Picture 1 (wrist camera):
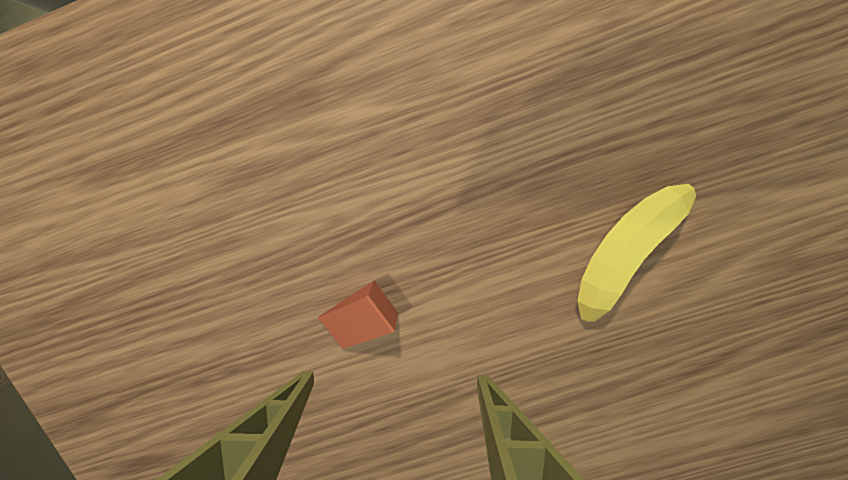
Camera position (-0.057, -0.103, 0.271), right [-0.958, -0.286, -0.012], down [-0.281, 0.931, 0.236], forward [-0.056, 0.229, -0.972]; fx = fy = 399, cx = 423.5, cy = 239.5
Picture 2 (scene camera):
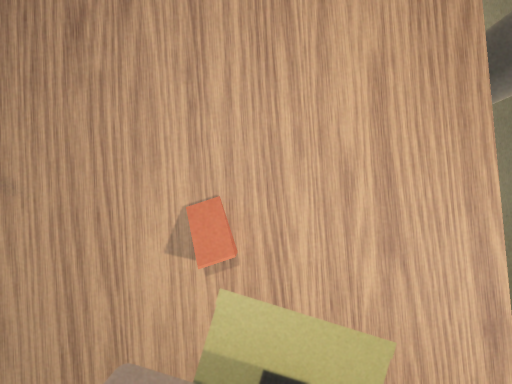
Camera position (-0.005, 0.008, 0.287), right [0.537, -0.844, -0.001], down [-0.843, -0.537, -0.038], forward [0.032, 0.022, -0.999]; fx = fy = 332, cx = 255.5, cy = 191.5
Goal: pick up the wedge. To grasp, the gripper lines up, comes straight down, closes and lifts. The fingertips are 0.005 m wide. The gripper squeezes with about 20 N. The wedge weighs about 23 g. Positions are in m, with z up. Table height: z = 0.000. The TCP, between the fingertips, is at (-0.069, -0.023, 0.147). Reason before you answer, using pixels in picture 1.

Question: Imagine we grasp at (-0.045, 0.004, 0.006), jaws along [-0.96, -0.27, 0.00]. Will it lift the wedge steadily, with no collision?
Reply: Open fingertips: (327, 286) and (408, 288)
Their height above the table: 0.006 m
Way in: clear.
The fingers overlap it by 0.023 m from their tips.
They meet a corner or a slope.
That's too steep for friction to hold.
Answer: No.
